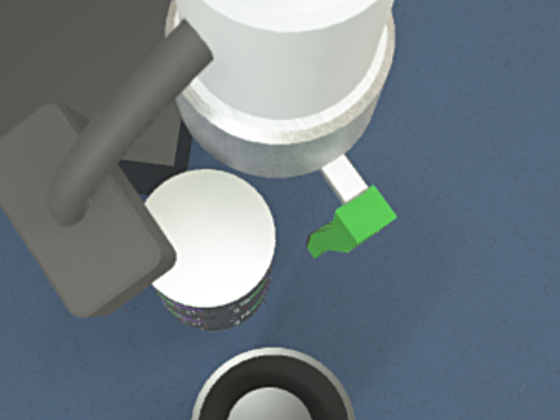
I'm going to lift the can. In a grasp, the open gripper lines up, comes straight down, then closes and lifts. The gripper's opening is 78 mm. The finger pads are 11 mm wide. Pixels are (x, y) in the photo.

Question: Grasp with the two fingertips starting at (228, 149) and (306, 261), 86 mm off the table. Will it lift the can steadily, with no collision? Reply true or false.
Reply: false
